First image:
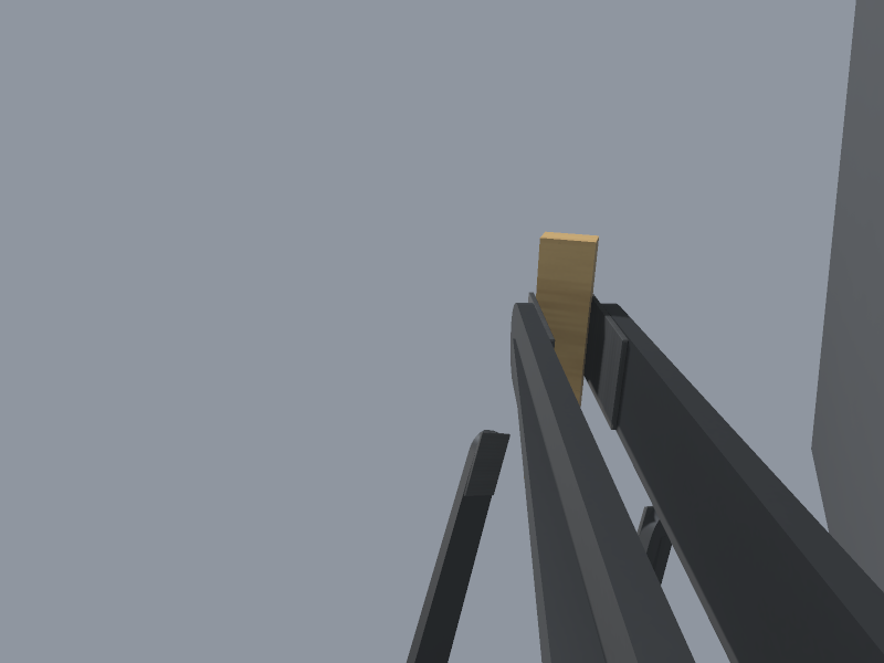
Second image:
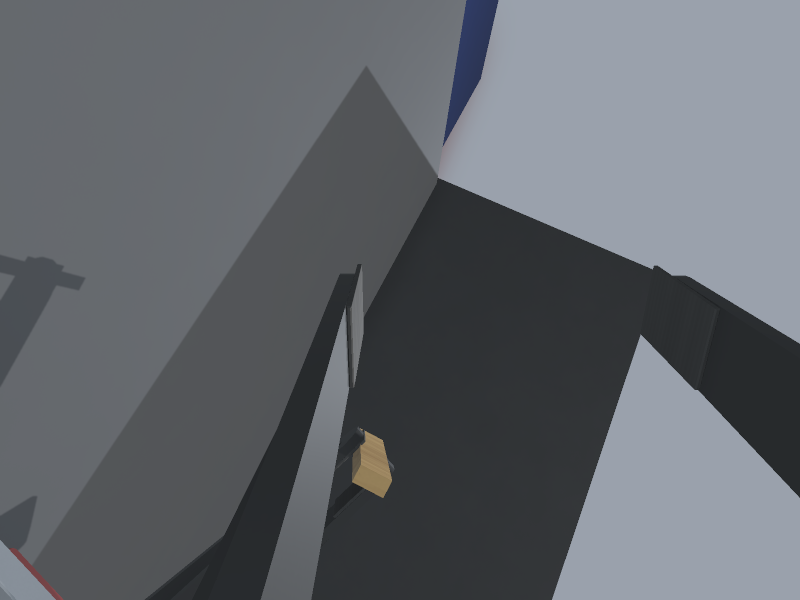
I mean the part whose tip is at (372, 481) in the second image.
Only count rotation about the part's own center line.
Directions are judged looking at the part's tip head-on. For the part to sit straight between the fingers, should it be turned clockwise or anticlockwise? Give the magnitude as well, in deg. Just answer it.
20° clockwise

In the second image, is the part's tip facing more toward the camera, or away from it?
toward

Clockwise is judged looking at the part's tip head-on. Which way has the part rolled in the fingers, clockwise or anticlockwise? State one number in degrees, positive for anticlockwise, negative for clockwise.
+20

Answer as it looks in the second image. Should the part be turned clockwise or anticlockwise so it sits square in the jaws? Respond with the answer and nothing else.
clockwise

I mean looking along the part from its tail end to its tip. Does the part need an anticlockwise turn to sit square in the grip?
yes
